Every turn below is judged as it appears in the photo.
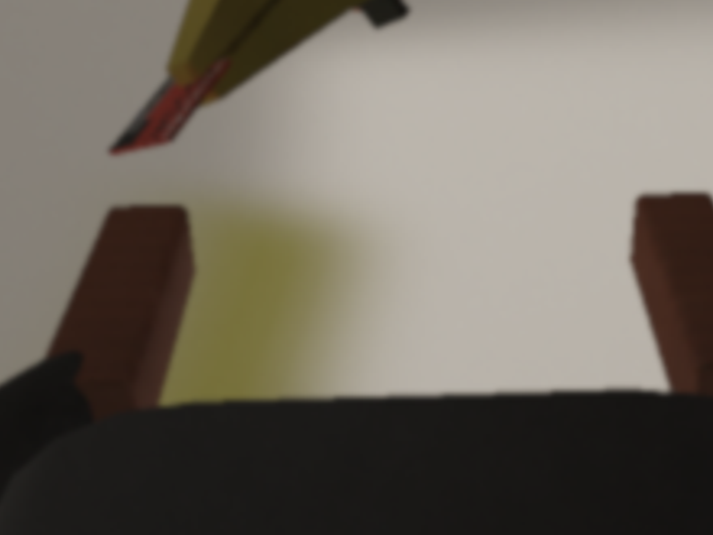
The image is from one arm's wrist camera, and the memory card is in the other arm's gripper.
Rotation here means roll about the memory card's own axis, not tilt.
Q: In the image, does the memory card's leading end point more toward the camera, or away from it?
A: toward
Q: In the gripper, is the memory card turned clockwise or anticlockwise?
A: clockwise
